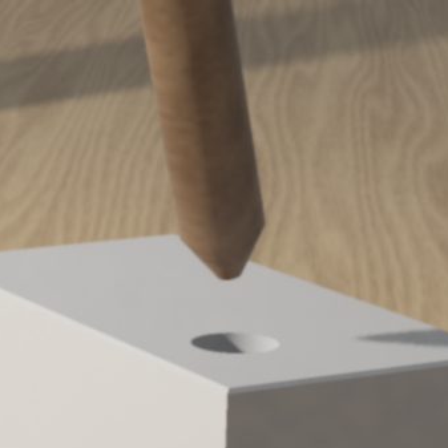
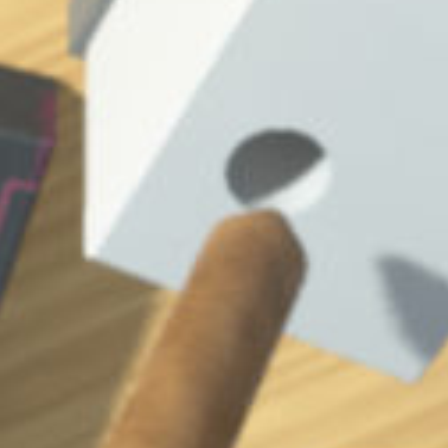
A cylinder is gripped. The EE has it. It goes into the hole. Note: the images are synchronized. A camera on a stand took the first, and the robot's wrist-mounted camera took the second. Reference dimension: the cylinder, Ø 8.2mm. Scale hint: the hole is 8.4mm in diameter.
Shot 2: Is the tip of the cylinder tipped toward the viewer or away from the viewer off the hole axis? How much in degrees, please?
3° away

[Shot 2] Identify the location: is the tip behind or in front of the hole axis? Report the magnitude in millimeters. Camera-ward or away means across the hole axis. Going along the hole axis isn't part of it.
0.5 mm in front
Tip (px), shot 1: x=229, y=274
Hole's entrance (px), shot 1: x=234, y=343
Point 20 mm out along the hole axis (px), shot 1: x=242, y=134
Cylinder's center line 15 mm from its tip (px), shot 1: x=206, y=129
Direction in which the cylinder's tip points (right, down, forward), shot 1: [0.20, 0.85, 0.49]
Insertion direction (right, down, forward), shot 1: [0.00, 0.96, 0.29]
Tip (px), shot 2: x=272, y=221
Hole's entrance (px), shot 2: x=277, y=172
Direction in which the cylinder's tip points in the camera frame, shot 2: [0.31, -0.67, 0.67]
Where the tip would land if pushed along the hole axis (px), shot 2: x=268, y=168
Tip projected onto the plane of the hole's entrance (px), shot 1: x=227, y=343
